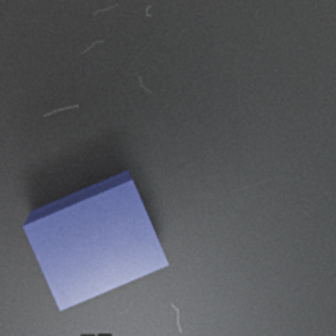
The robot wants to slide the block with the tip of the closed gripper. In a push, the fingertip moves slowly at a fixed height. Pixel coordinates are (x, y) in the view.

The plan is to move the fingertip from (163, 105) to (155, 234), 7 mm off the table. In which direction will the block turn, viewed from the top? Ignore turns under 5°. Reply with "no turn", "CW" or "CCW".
CW

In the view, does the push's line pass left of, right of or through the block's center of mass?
Right of it

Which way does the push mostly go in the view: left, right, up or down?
down
